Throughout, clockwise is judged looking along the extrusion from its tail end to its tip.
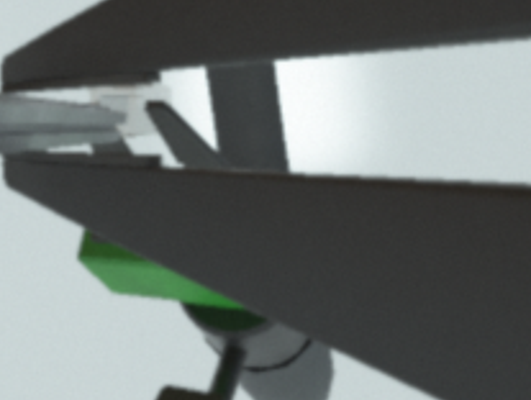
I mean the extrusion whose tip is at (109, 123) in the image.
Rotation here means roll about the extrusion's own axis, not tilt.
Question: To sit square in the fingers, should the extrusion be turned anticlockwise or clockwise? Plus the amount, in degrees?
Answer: Anticlockwise, 20 deg
